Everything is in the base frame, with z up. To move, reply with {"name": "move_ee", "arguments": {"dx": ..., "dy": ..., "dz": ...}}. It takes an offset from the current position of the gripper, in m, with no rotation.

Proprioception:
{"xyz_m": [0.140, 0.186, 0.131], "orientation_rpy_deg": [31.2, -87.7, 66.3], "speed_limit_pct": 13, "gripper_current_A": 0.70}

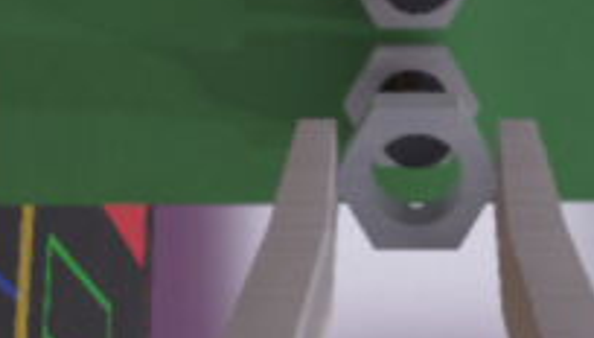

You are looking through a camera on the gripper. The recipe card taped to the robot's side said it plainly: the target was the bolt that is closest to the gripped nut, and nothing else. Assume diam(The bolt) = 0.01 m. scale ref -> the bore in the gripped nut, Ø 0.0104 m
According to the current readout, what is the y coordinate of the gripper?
0.186
